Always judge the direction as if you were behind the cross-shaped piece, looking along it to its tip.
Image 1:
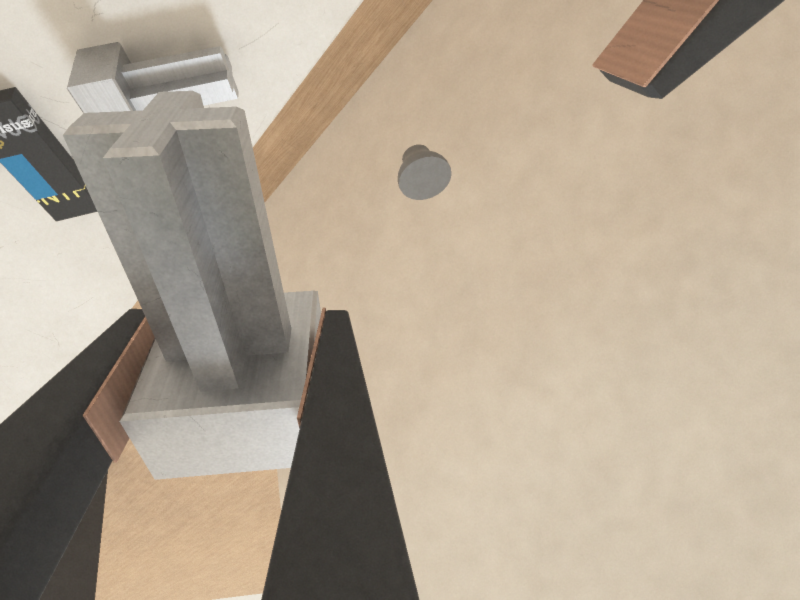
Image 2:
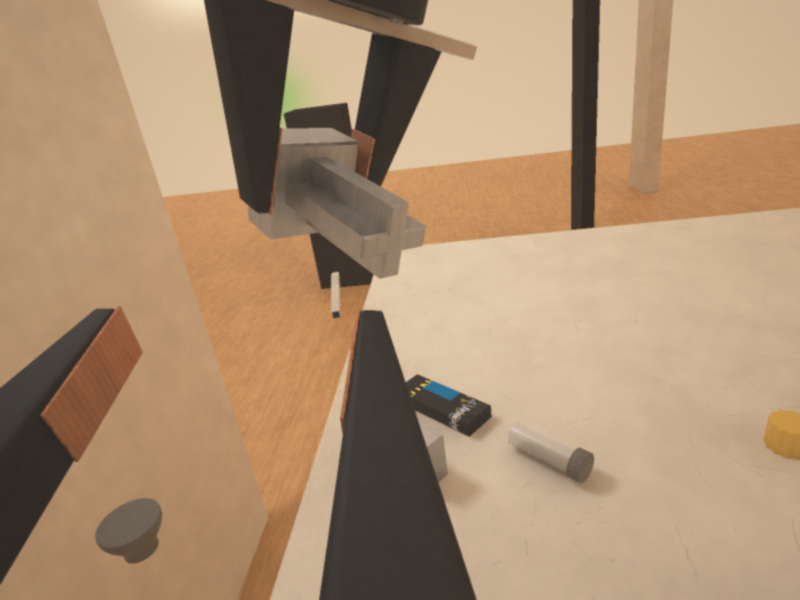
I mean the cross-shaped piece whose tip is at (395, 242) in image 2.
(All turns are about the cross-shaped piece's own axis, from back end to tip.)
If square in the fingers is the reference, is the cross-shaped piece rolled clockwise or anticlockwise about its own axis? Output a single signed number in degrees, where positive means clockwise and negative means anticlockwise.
7
